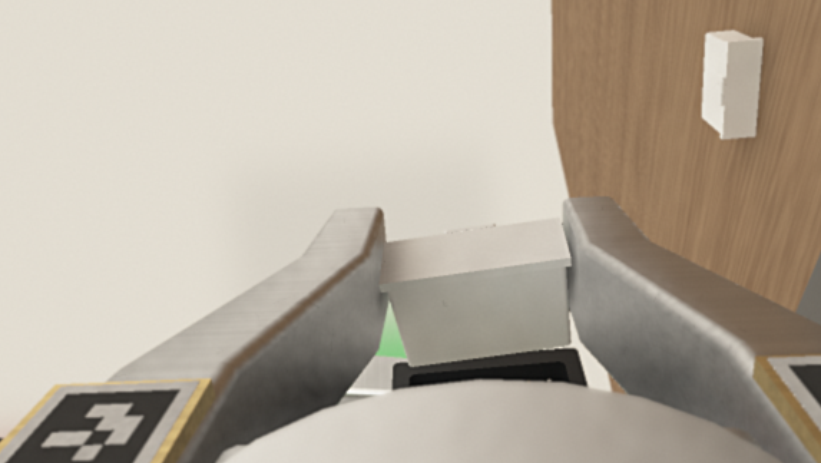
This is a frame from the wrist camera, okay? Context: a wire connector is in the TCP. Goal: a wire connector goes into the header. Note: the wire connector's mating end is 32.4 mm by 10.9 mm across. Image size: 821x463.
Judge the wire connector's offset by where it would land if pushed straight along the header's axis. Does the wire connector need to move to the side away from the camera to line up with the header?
No

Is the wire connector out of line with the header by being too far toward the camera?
No

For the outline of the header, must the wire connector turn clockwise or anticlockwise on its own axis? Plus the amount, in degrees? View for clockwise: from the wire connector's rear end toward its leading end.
Anticlockwise, 1 degree

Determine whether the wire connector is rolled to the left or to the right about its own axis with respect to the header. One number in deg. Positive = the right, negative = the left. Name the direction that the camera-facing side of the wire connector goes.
-1

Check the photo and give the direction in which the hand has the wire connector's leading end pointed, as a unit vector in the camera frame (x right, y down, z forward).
[0.15, 0.79, 0.59]

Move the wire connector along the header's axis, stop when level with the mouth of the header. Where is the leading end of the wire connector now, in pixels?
(488, 367)

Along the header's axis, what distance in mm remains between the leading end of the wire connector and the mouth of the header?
10 mm

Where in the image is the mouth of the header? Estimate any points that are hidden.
(489, 389)

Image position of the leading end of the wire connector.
(487, 336)

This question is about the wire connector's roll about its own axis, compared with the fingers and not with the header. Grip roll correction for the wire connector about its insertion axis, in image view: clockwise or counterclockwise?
clockwise

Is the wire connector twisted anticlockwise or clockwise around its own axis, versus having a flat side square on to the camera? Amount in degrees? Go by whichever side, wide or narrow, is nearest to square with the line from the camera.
Clockwise, 3 degrees

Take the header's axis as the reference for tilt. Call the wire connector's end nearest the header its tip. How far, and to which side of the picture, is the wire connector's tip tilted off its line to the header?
6° to the right

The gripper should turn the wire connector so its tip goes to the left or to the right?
So the tip goes to the left.
